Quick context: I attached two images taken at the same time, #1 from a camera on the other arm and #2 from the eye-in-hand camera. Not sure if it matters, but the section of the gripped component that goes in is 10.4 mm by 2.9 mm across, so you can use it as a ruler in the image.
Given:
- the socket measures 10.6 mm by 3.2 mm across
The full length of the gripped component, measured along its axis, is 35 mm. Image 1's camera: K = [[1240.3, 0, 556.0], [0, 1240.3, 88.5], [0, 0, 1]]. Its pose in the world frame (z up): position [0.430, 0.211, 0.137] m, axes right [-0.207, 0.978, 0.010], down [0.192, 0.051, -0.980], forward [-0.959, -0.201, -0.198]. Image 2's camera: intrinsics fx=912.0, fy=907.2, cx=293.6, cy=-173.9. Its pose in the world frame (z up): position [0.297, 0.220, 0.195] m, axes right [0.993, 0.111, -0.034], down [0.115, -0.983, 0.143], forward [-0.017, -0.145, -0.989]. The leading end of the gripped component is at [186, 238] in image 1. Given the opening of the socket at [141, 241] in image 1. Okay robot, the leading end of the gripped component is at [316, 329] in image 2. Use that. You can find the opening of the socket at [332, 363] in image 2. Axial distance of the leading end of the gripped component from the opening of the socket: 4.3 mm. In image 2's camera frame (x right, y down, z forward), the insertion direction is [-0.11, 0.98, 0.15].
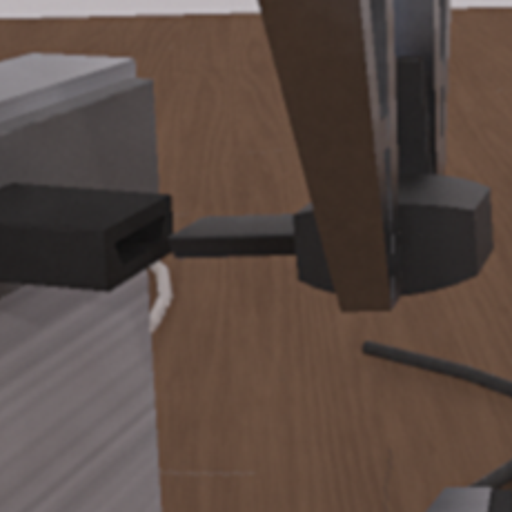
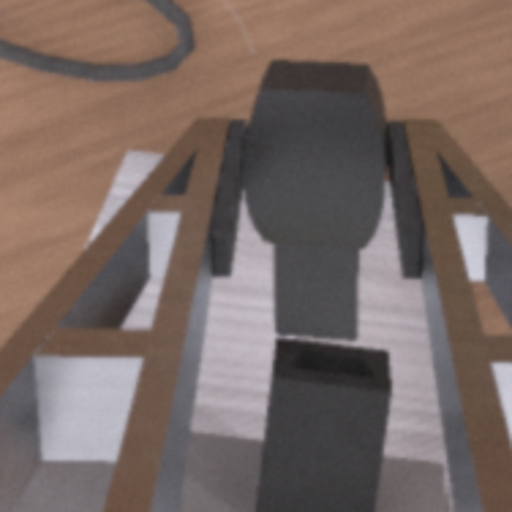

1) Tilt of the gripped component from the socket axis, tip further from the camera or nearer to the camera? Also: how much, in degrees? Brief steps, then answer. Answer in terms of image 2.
If it were straight, the gripped component would be seen about 53° from end-on
It's seen about 49° from end-on
Its tail end leans 53 - 49 = 4° nearer to the camera, so its tip points further from the camera
So: 4° further

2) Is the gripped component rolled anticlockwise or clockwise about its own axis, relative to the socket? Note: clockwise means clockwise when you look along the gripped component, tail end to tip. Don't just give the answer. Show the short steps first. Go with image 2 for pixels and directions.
Across its tip, its midline runs from [278, 326] to [355, 332]
Matched to the socket, that would run from [278, 328] to [355, 330]
So it's rolled about 4° clockwise
So: clockwise
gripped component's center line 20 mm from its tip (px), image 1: [356, 233]
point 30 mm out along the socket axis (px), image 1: [392, 262]
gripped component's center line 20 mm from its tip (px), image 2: [316, 187]
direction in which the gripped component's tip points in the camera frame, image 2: [0.00, 0.98, 0.21]
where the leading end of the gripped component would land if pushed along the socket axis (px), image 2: [312, 360]
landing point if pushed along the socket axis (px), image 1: [152, 235]

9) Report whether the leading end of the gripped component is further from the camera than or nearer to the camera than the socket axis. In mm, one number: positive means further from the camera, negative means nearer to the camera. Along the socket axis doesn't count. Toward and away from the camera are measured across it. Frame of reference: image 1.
2.3
